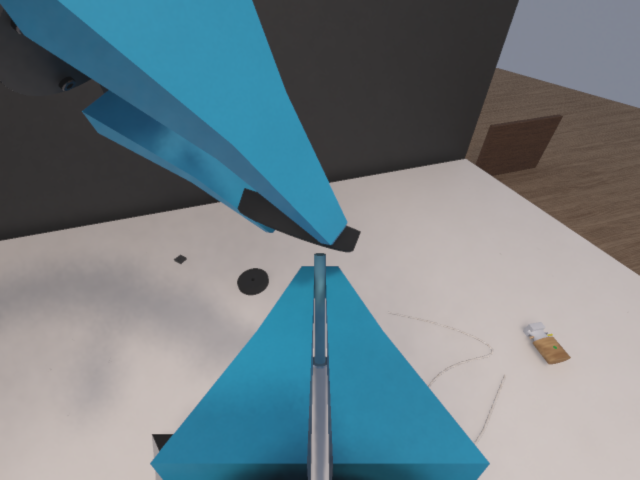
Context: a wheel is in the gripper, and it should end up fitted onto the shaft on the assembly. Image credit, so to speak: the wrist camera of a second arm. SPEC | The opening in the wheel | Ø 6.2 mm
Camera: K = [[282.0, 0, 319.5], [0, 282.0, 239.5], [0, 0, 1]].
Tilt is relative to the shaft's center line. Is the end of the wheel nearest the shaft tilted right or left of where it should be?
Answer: left

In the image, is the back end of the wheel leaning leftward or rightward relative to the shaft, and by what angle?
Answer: Rightward, 20.8°

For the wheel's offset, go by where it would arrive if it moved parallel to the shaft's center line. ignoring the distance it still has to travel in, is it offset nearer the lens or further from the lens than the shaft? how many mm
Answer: nearer the lens, 5.1 mm

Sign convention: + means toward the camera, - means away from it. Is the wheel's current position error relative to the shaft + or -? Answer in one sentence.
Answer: The error is +.

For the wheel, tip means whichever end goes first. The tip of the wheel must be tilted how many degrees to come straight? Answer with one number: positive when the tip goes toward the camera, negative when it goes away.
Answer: -5.1°

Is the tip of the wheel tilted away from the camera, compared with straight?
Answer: No

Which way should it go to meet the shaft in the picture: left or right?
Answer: Right
